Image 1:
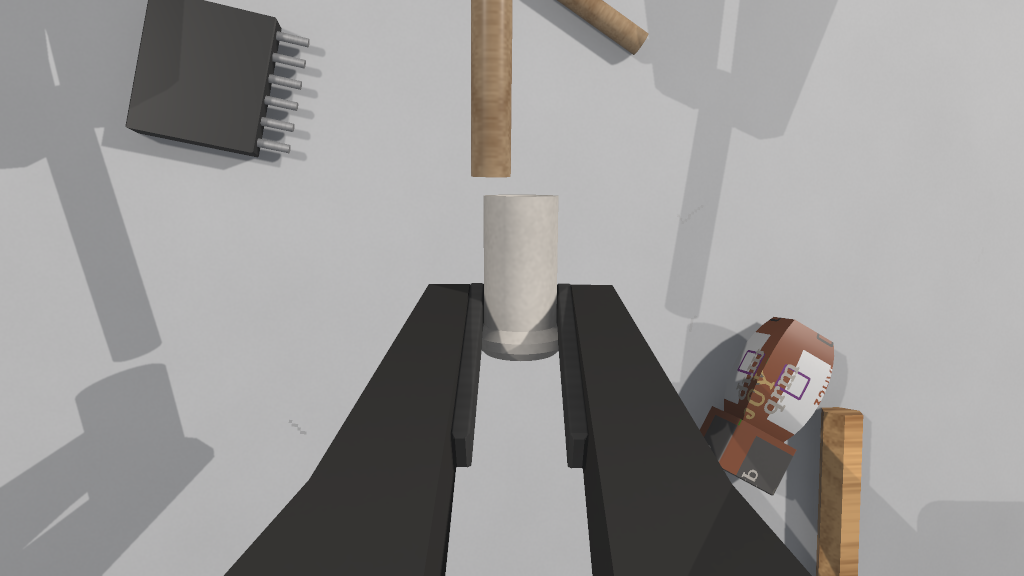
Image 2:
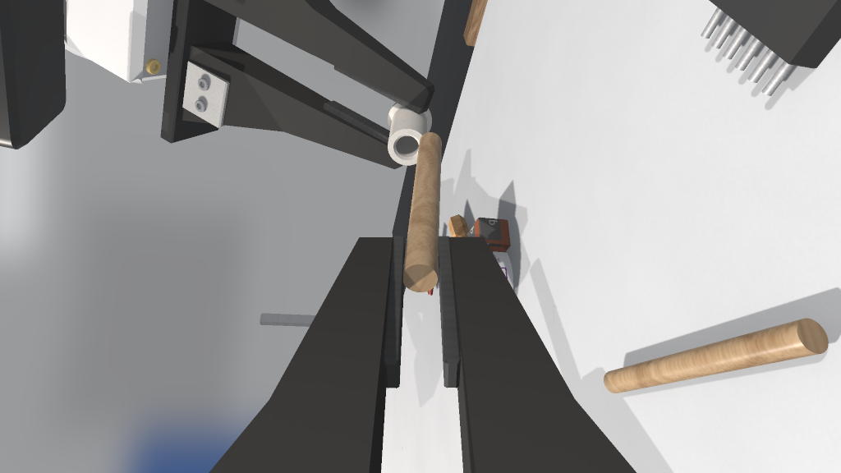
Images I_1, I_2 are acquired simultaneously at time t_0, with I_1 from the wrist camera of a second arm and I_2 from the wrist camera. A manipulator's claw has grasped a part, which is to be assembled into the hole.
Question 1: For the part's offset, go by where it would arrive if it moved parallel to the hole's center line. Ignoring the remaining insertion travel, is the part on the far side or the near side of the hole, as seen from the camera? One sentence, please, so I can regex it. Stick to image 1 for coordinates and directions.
It is on the far side.
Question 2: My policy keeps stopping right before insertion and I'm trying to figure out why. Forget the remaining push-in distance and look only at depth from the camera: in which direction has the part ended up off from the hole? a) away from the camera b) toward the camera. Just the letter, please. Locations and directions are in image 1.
a
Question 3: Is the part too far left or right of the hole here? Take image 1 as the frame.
left
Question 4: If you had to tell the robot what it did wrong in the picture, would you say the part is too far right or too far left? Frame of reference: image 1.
I'd say it's too far left.
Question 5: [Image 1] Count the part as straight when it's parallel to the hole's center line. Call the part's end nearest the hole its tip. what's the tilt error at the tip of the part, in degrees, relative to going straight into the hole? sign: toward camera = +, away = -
-1.8°
